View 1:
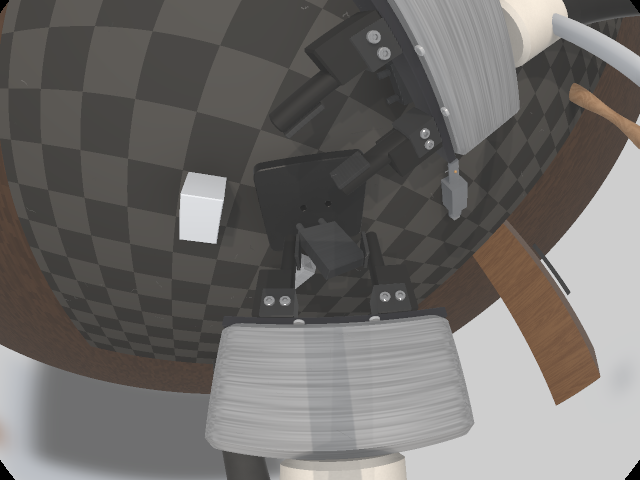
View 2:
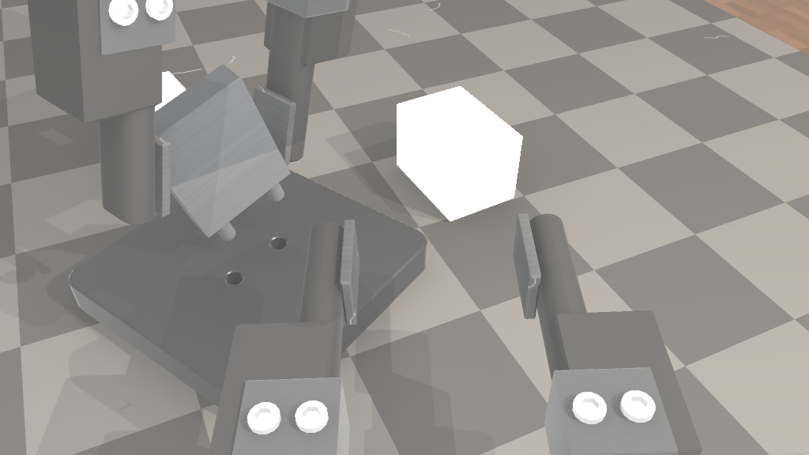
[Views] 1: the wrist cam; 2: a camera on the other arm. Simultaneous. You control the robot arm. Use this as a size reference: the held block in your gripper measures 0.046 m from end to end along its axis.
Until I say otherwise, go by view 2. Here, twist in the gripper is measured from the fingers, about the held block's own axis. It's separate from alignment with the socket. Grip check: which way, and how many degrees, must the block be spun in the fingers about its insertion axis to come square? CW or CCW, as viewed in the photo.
CCW 15°
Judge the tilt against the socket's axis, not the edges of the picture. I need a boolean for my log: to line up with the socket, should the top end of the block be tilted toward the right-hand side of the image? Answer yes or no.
yes
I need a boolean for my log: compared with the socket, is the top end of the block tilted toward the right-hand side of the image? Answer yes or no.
no
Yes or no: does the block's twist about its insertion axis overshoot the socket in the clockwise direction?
Yes
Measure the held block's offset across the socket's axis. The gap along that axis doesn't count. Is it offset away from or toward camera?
Away
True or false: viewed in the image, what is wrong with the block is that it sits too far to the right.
True
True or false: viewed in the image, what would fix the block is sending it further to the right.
False
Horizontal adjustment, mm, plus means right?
-1 mm
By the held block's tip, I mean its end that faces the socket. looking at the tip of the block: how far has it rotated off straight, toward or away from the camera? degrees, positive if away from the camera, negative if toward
+10°
